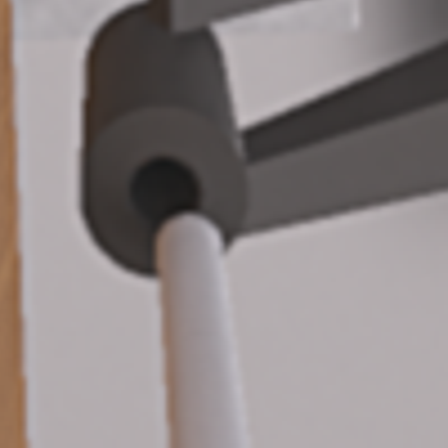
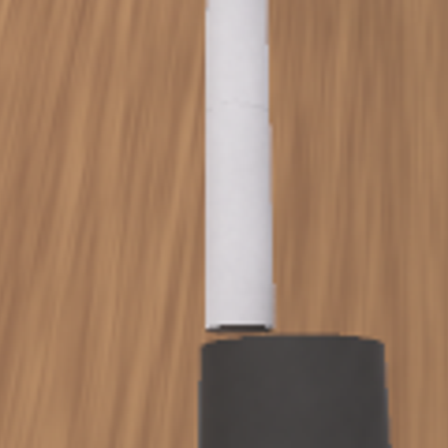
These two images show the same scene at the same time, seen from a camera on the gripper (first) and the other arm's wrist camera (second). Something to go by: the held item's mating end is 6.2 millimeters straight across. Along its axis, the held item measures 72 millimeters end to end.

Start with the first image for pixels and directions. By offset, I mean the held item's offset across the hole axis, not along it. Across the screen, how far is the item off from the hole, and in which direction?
2 mm to the right

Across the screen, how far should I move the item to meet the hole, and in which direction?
2 mm to the left

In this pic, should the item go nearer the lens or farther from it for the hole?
Nearer

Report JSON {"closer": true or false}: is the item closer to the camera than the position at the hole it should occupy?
{"closer": false}

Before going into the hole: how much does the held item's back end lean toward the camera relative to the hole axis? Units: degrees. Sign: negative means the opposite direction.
0

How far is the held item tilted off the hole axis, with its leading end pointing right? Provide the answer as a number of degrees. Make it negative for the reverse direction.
0

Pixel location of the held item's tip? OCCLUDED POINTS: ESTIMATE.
(189, 248)

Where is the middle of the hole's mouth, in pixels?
(163, 193)

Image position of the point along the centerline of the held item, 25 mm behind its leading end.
(205, 418)

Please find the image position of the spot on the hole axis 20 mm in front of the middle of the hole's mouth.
(171, 314)

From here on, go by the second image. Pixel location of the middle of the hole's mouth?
(291, 347)

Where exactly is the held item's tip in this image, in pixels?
(239, 329)

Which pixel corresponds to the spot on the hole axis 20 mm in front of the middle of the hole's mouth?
(284, 118)

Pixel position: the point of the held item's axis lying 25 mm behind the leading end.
(237, 49)

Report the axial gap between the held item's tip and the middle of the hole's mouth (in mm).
1 mm

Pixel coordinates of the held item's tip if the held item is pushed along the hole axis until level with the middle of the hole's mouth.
(239, 344)

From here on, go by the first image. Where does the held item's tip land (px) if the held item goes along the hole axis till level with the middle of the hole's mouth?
(188, 242)
